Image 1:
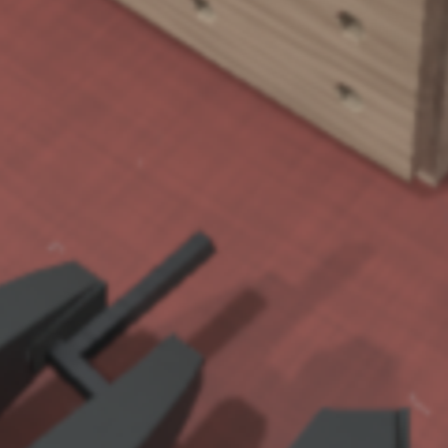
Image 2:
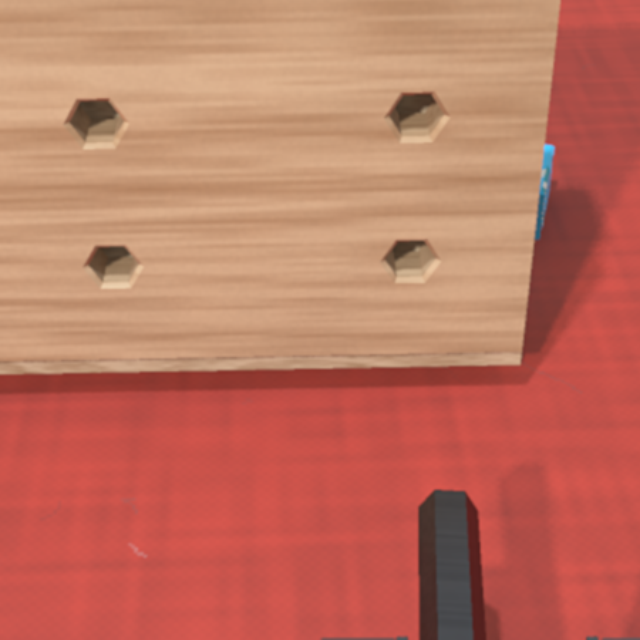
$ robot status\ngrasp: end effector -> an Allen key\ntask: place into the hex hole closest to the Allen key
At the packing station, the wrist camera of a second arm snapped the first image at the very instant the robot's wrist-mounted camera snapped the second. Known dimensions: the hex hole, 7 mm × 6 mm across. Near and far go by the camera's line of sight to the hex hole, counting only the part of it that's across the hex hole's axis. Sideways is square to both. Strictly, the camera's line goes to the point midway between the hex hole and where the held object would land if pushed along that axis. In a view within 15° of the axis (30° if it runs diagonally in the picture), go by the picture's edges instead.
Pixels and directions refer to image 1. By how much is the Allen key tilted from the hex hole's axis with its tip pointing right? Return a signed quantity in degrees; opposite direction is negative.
5
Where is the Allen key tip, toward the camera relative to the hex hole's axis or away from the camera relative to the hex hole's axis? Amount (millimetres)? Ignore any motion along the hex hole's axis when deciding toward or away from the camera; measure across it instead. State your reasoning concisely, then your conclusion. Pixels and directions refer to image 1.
Image 1: tip at (207, 241), hex hole at (348, 97)
Image 2: tip at (447, 506), hex hole at (410, 261)
Let g be the gap along the axis, d the offset away from image 1's camera, and s the offset to the right in image 1
s ≈ -0.1 mm
In image 1 it looks 38.6 mm out along the axis: 0.86 g + 0.5 d = 38.6
In image 2 it looks 0.1 mm across the axis (right is positive): -0.56 d + 0.83 s = 0.1
Solving: g = 45.1 mm, d = -0.3 mm
Answer: 0.3 mm toward
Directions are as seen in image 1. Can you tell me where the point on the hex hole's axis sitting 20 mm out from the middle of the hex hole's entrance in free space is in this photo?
(288, 159)
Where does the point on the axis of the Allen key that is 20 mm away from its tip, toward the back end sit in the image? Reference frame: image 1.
(131, 306)
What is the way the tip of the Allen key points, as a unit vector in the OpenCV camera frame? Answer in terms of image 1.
[0.64, -0.53, 0.56]
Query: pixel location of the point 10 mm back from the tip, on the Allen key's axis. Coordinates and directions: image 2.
(450, 580)
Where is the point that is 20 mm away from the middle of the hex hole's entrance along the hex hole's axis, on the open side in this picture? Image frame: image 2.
(424, 356)
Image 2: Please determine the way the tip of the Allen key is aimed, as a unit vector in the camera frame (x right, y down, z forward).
[0.08, -0.55, 0.83]
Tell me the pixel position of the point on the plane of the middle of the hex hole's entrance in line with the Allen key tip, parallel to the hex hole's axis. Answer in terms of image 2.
(411, 259)
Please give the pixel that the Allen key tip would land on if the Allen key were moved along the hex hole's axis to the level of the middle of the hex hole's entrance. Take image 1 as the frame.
(348, 96)
